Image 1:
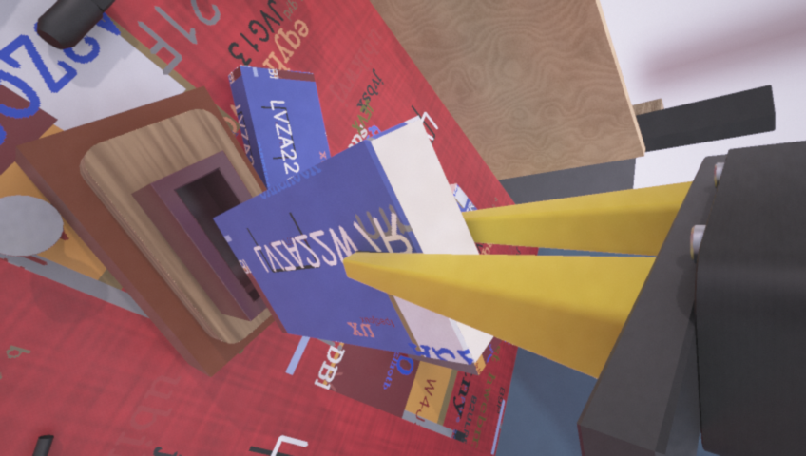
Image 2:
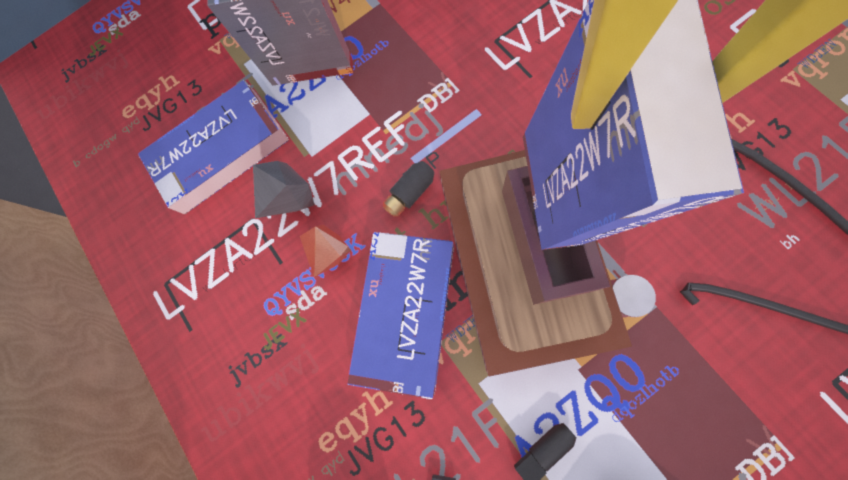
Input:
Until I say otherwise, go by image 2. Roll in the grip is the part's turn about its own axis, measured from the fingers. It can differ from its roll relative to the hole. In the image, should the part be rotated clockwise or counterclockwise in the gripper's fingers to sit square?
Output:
clockwise

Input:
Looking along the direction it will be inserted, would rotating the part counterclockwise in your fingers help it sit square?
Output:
No

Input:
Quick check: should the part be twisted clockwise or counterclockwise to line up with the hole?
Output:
counterclockwise

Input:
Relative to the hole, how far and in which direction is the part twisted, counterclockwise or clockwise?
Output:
It's twisted 5° clockwise.

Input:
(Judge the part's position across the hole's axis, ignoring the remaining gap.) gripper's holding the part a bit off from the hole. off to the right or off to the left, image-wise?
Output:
to the left

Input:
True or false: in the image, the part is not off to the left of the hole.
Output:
False

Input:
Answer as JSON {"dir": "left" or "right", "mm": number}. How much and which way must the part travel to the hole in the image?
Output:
{"dir": "right", "mm": 4}

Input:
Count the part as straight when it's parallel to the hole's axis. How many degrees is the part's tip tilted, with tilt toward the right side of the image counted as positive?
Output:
-2°

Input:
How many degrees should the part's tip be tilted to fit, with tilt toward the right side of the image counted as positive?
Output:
2°

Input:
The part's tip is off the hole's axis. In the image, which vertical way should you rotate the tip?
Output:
Down

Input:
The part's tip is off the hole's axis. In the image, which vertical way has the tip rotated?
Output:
Up

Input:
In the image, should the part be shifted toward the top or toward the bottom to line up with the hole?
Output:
Toward the bottom

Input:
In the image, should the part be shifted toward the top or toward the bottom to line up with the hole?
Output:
Toward the bottom

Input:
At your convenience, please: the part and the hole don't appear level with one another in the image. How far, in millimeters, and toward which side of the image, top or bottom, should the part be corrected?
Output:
Toward the bottom, 18 mm
